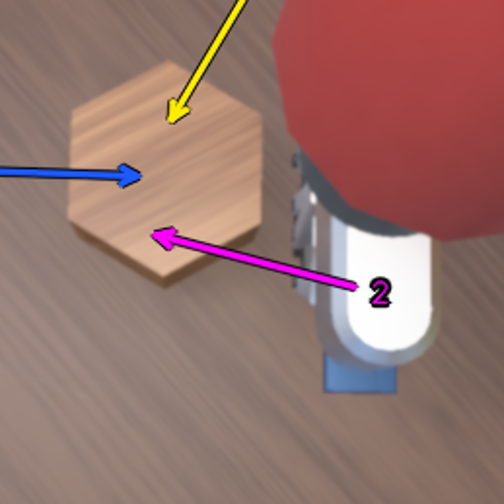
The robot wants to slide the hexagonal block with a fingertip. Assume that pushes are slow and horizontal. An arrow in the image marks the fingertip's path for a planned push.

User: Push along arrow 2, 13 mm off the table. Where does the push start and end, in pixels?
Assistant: From (354, 286) to (156, 235)

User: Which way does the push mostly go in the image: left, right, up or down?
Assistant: left

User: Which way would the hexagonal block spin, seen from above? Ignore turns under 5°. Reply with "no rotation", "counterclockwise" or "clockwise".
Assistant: clockwise
